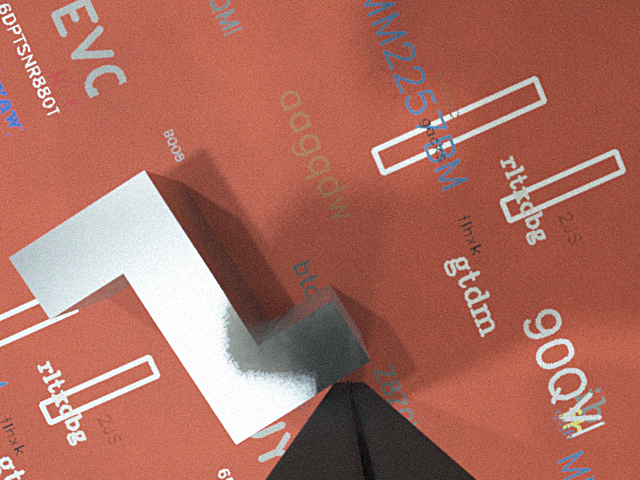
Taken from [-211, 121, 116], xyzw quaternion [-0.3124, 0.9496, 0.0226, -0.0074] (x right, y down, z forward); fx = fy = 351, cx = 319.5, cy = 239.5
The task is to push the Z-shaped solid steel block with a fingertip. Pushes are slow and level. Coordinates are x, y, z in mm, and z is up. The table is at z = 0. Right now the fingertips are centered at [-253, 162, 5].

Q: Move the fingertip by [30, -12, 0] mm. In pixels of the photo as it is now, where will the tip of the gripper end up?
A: [297, 320]

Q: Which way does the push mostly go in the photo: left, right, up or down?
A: up

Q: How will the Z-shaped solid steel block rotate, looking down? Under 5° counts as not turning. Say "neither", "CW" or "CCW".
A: CCW
